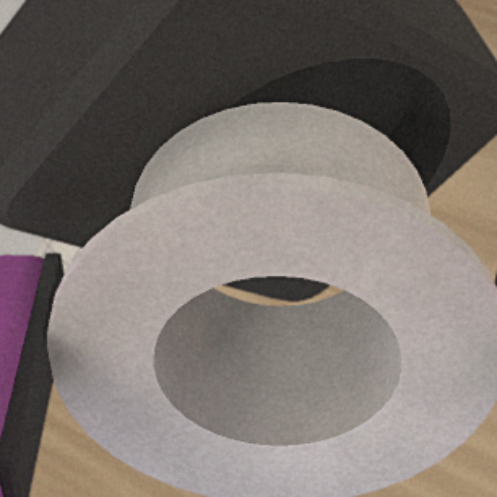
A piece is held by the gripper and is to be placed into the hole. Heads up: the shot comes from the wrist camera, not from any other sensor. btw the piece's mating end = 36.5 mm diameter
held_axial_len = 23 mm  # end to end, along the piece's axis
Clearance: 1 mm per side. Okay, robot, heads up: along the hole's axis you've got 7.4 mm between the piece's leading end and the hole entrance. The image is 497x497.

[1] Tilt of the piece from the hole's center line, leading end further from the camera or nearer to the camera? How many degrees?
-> Further, 18°

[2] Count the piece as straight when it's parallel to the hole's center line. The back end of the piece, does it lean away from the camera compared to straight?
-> No

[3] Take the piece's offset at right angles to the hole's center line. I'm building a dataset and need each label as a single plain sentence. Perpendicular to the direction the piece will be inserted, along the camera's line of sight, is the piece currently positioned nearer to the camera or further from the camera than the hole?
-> It is positioned nearer to the camera.

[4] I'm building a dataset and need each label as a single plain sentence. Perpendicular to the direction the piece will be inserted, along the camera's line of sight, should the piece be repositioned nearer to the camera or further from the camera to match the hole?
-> It should be repositioned further from the camera.
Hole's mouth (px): x=311, y=174
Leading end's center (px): x=280, y=227
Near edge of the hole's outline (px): x=271, y=81
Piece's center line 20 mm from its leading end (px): x=277, y=346
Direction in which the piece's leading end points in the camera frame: [0.02, -0.69, 0.73]
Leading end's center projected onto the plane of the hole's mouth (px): x=260, y=183
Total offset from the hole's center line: 7.1 mm
